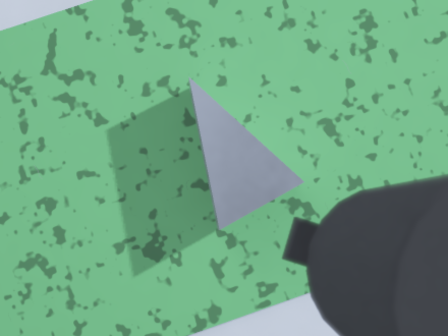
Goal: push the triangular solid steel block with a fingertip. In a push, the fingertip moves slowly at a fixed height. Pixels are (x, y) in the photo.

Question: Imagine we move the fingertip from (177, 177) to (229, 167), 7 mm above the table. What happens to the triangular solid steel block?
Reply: It slides along with almost no turn.
